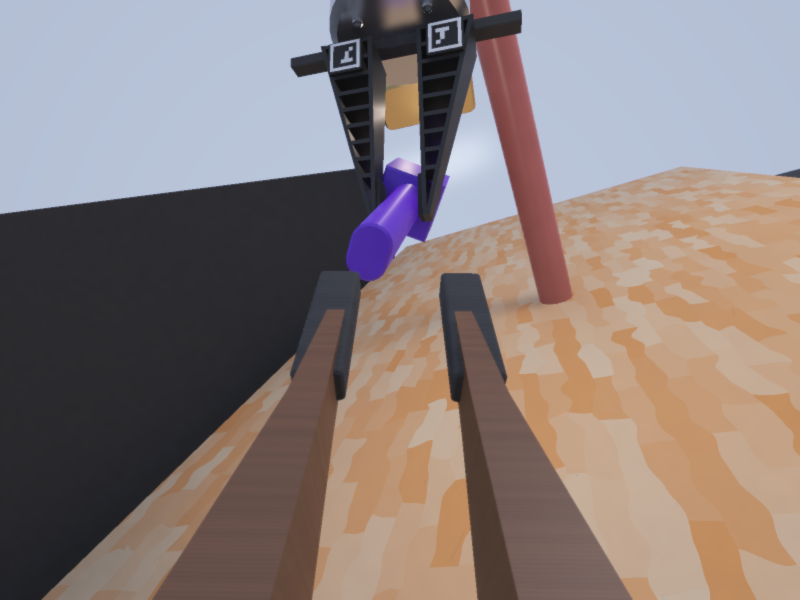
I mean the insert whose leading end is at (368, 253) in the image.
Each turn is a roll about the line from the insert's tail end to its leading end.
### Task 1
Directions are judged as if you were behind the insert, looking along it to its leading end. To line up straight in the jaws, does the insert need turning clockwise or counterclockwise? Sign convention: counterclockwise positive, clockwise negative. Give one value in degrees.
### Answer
-26.1
